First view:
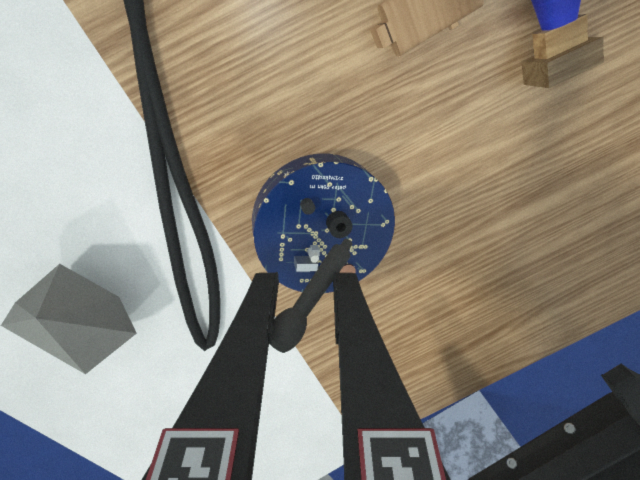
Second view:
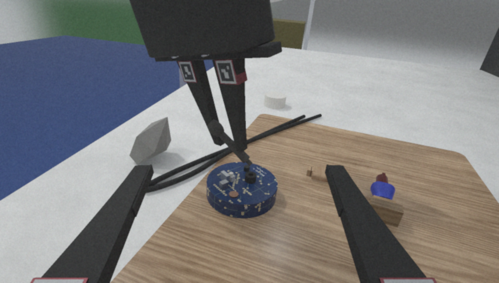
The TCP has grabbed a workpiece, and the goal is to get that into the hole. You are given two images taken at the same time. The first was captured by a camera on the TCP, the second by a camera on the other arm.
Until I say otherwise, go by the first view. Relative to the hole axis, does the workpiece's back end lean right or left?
left

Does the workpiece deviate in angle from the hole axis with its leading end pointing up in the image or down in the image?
up

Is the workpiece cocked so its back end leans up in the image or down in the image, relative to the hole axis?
down

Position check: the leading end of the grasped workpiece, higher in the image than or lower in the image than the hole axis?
lower

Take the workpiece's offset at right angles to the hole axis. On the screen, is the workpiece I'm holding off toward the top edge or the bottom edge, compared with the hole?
bottom
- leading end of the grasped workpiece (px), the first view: [348, 242]
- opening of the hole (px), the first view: [341, 227]
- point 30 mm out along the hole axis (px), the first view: [365, 265]
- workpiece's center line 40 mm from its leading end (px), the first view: [288, 328]
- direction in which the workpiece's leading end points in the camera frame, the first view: [0.51, -0.68, 0.53]
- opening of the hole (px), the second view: [250, 174]
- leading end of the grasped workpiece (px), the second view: [250, 164]
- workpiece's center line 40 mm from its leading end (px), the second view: [216, 128]
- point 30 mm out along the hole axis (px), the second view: [253, 142]
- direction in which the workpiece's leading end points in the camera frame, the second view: [0.68, 0.71, 0.16]
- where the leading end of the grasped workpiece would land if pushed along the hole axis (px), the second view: [249, 175]
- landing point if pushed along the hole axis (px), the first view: [340, 230]
